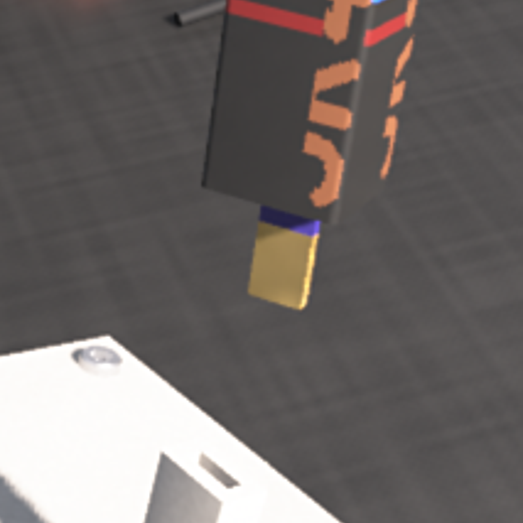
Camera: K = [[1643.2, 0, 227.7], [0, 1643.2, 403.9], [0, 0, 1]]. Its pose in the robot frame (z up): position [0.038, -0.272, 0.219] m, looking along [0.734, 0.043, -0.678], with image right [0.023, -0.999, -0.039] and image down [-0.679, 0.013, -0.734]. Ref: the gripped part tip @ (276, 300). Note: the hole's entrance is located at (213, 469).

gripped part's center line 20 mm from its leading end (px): (314, 67)
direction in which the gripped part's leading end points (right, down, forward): [-0.13, 0.88, 0.46]
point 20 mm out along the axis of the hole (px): (271, 251)
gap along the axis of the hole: 11.7 mm
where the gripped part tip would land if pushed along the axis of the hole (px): (244, 418)

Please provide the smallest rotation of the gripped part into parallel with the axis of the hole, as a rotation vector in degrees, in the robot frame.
[5, -2, -2]

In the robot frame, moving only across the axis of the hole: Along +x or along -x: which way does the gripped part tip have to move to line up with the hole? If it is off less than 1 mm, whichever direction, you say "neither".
-x

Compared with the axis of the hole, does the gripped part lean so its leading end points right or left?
right

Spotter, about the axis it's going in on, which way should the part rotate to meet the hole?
Clockwise

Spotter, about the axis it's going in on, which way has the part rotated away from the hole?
Counterclockwise

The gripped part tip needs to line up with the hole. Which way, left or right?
left

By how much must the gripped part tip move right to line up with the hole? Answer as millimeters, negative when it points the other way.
-1.4

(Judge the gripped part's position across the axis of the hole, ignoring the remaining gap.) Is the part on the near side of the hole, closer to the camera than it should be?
No

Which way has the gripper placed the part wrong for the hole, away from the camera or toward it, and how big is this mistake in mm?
Away from the camera, 9.6 mm.

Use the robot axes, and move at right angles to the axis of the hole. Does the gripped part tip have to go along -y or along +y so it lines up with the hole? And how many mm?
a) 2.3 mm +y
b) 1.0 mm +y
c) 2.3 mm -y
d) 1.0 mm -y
a

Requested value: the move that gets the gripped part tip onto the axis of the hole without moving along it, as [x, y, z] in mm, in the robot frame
[-9.0, 2.3, 2.8]
